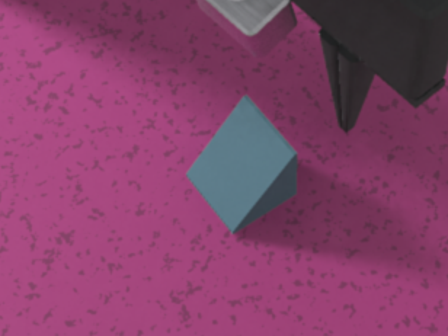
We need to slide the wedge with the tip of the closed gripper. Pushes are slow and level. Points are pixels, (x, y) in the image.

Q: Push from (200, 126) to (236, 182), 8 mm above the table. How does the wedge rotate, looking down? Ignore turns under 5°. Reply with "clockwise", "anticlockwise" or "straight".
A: anticlockwise

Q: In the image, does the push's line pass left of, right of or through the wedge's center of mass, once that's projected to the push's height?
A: Left of it

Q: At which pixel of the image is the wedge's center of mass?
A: (249, 165)

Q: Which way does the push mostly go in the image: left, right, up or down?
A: down
